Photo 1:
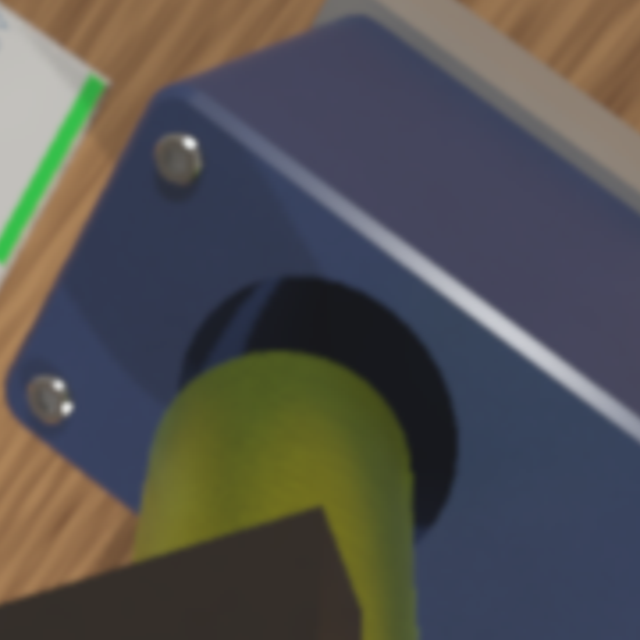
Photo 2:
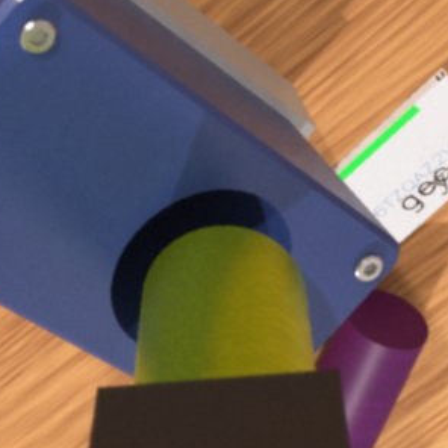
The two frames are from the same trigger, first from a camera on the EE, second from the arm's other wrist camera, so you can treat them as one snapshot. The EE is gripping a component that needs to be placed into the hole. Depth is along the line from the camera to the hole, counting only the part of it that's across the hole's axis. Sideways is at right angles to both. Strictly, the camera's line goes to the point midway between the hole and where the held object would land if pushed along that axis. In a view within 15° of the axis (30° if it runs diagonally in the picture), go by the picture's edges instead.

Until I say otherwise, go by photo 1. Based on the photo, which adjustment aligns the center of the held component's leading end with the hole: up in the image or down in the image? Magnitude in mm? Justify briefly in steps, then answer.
Tip at (279, 473), hole at (314, 426)
Gap along the axis ≈ 8.6 mm
Pushed straight in, it lands at (322, 442)
Its miss has a component of 17.8 px down in the image
Scale that way ≈ 11.49 px/mm
Offset = 17.8 / 11.49 = 1.5 mm
=> 1.5 mm up

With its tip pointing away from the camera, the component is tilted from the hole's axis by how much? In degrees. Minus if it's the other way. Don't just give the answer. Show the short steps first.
Tip at (279, 473)
10 mm back along its center line: (276, 524)
If it were straight, that would be at (225, 512)
The difference has a component of 28.4 px closer to the camera
At about 10.28 px/mm, that's 28.4 / 10.28 = 2.8 mm
Its back end leans asin(2.8 / 10) = 16° that way, so its tip points farther from the camera
=> 16

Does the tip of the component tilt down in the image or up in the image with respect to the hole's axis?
Up
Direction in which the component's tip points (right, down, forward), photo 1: [0.00, -0.42, 0.91]
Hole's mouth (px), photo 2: (203, 273)
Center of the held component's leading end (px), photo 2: (224, 300)
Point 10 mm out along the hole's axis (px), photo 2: (231, 314)
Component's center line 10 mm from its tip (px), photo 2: (224, 337)
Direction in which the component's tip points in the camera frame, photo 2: [0.01, -0.36, 0.93]
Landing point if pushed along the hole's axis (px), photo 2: (200, 265)
